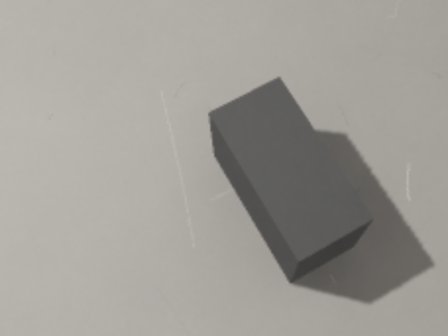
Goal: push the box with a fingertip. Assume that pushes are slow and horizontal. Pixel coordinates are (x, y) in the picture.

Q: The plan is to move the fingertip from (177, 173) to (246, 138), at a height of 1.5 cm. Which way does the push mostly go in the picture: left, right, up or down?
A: right

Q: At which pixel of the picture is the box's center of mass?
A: (284, 183)

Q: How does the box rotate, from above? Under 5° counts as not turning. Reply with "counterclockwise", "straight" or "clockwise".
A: clockwise
